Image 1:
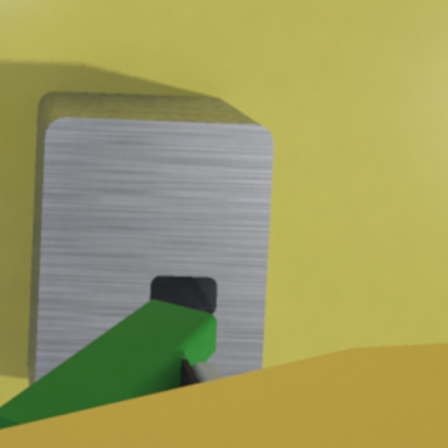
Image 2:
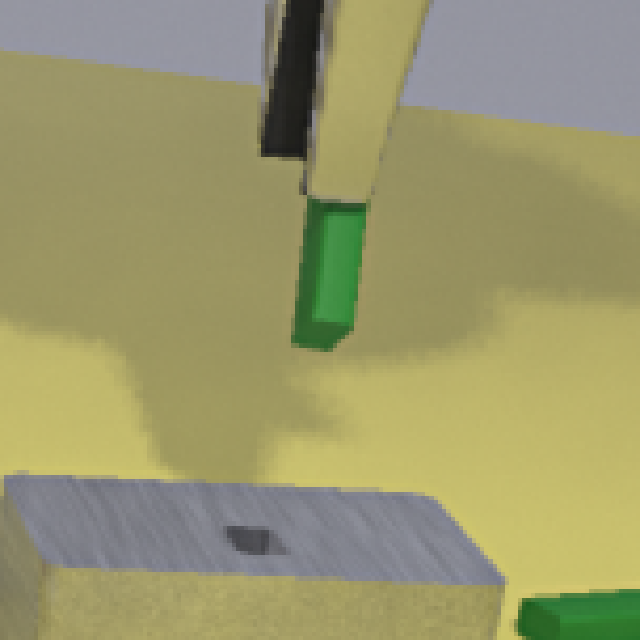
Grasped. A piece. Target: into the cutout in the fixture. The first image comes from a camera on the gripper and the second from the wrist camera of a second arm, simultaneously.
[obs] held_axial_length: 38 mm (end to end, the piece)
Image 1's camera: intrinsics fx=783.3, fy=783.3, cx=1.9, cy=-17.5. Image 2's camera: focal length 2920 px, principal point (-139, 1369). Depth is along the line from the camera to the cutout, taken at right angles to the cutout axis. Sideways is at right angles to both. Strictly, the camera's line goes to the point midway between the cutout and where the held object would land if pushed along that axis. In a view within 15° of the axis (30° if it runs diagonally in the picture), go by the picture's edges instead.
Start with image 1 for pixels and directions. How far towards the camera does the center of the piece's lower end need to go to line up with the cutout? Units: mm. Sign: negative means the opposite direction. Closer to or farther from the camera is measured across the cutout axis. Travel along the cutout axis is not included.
-7.6
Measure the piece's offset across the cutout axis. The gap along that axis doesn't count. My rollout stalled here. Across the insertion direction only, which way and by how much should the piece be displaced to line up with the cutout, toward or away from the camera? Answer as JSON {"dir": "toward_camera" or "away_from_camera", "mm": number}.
{"dir": "away_from_camera", "mm": 7.6}
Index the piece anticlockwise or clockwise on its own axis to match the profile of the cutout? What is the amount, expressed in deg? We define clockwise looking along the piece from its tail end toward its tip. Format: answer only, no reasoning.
0°
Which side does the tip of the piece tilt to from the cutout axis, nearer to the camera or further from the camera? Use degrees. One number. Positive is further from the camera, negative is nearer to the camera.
23
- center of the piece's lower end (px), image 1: (180, 326)
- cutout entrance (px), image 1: (183, 296)
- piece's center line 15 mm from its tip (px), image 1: (135, 365)
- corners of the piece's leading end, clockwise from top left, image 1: (147, 298), (217, 315), (215, 356), (145, 337)
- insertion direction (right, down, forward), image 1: [-0.01, -0.04, 1.00]
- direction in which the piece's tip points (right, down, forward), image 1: [0.52, 0.09, 0.85]
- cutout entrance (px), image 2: (255, 540)
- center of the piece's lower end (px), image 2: (321, 335)
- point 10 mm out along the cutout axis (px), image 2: (269, 451)
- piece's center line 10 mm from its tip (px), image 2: (332, 245)
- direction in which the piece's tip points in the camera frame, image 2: [-0.12, 0.99, 0.01]
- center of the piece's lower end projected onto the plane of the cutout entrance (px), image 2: (291, 527)
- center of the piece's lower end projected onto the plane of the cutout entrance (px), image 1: (147, 258)
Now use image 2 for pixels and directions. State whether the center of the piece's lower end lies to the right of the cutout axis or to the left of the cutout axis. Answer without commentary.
right
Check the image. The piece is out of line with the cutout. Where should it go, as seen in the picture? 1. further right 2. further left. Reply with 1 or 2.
2
